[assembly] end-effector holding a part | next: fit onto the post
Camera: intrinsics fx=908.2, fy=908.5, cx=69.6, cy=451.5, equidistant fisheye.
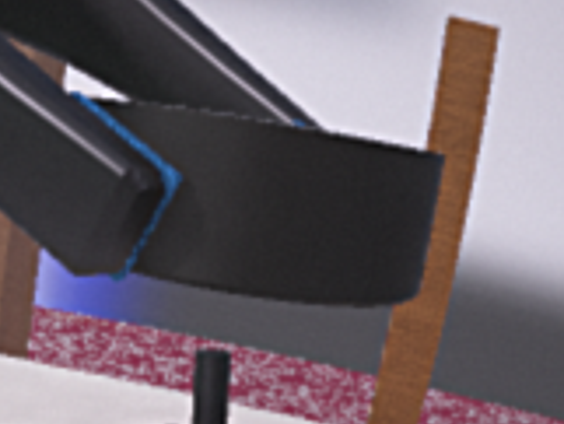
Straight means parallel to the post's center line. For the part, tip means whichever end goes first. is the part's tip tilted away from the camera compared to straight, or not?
yes
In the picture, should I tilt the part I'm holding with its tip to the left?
No
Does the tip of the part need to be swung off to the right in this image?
Yes.
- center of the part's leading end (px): (235, 258)
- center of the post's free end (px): (213, 351)
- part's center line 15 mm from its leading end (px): (253, 141)
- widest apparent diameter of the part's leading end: 372 px
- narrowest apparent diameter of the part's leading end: 62 px
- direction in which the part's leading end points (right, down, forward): [-0.11, 0.92, 0.39]
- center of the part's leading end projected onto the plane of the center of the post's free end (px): (231, 355)
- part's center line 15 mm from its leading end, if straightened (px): (238, 139)
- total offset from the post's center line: 3.0 mm
